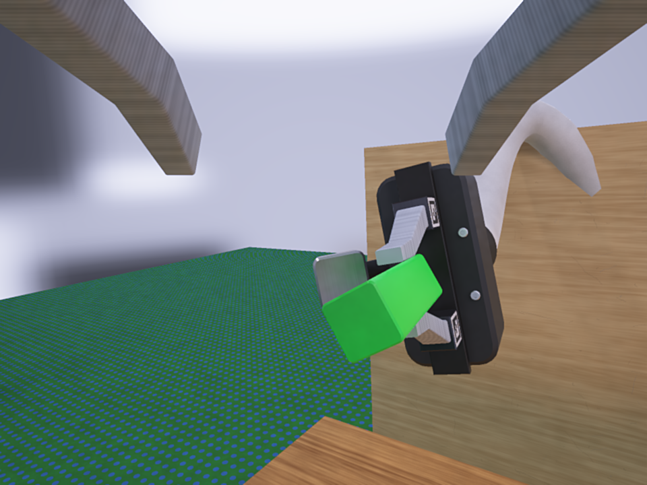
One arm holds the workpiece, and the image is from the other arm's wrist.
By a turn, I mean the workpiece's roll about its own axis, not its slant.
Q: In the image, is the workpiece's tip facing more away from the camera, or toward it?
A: Toward
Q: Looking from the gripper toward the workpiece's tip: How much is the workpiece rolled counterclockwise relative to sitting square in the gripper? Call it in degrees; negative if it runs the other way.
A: -19
